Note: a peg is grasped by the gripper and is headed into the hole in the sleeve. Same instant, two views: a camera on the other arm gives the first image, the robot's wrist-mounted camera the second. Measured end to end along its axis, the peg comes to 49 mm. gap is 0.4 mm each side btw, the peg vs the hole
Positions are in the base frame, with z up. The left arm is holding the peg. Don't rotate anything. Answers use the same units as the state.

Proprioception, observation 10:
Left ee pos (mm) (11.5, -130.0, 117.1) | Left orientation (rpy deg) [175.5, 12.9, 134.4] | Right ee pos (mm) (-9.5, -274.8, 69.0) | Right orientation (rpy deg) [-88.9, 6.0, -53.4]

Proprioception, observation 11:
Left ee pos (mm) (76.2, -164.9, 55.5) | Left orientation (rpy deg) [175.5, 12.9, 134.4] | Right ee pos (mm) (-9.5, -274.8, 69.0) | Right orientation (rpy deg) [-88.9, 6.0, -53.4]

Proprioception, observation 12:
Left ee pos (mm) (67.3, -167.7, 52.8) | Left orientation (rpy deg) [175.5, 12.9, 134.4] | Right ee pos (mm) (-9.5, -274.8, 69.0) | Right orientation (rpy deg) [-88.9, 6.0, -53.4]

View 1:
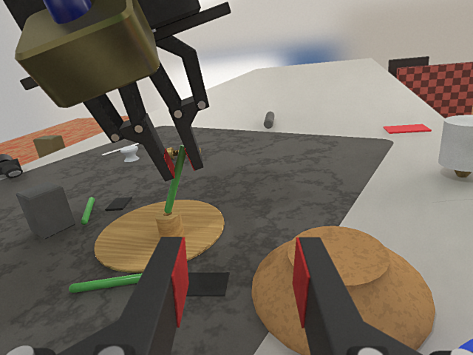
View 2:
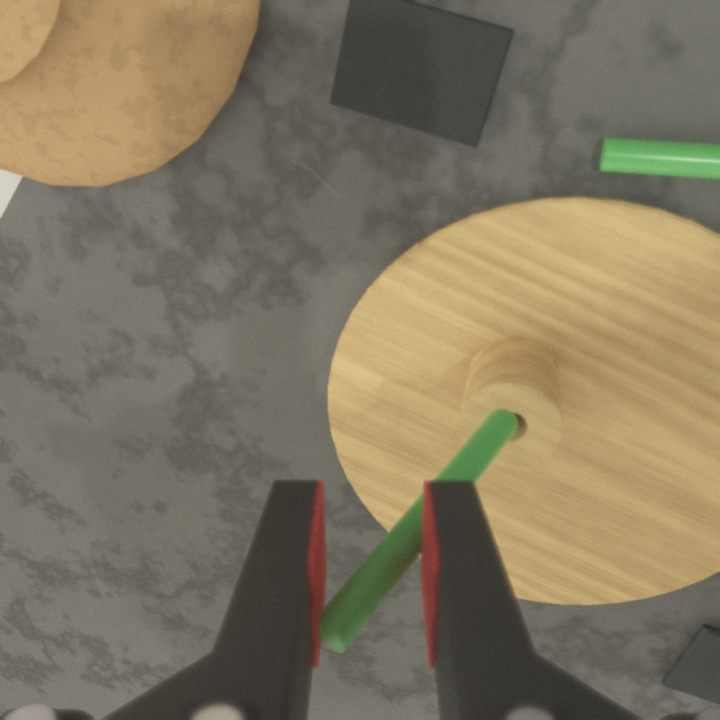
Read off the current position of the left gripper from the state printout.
(67.3, -167.7, 52.8)
